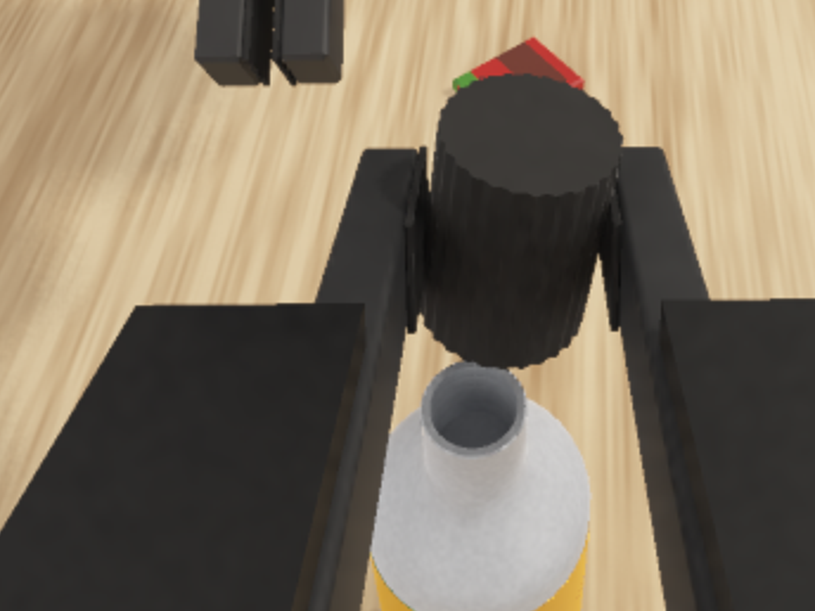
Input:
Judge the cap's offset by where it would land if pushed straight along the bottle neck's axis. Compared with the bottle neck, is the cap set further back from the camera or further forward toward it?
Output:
Further back
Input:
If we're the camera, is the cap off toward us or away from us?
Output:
away from us
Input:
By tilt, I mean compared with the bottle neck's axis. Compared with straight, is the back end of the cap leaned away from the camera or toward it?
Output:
Away from the camera
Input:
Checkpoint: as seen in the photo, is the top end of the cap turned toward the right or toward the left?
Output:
right
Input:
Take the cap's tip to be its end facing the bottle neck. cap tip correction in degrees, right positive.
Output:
8
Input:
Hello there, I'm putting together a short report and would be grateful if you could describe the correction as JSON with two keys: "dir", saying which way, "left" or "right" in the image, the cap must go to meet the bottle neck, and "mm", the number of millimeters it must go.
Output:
{"dir": "left", "mm": 3.0}
